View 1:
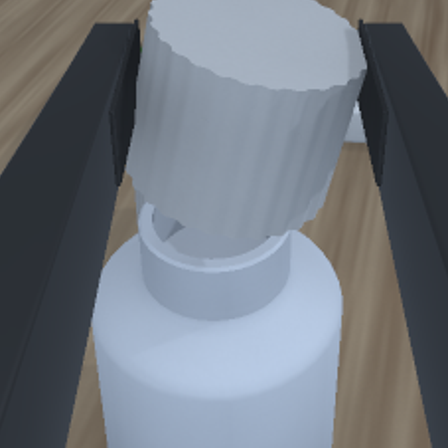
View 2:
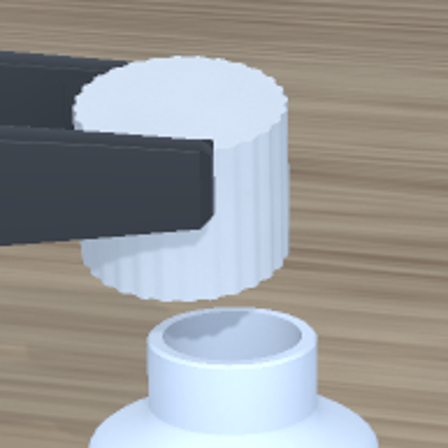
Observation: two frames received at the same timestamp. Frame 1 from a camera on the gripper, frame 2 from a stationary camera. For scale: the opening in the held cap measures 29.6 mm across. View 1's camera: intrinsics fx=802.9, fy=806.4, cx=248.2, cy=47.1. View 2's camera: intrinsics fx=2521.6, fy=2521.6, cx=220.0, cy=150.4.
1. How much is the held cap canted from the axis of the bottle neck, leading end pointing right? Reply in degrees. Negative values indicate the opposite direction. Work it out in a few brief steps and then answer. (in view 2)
Leading end at [185, 247]
20 mm back along its center line: [181, 141]
If it were straight, that would be at [183, 131]
The difference has a component of 1.7 px left
At about 6.14 px/mm, that's 1.7 / 6.14 = 0.3 mm
Its top leans asin(0.3 / 20) = 1° that way, so its leading end points right
Answer: 1
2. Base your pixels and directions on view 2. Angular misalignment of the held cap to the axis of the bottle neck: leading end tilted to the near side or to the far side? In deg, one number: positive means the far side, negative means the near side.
12
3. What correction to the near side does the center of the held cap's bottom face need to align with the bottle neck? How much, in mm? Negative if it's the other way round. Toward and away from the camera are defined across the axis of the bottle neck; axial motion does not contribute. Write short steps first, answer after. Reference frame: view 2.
View 2: leading end at [185, 247], bottle neck at [232, 335]
View 1: leading end at [226, 167], bottle neck at [215, 214]
Let g be the gap along the axis, d the offset away from view 2's camera, and s the offset to the right in view 2
s ≈ -7.6 mm
In view 2 it looks 14.7 mm out along the axis: 0.94 g + 0.35 d = 14.7
In view 1 it looks 2.1 mm across the axis (right is positive): -1.0 d - 0.01 s = 2.1
Solving: g = 16.4 mm, d = -2.0 mm
Answer: -2.0
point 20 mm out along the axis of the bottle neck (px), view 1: [212, 125]
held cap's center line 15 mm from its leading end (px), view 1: [244, 93]
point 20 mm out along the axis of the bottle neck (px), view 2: [230, 222]
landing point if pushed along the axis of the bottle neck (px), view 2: [186, 340]
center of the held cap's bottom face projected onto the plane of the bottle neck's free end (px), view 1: [227, 242]
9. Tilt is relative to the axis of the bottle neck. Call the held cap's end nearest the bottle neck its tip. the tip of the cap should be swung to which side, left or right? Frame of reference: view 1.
right
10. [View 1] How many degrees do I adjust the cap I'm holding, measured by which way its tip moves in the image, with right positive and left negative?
12°
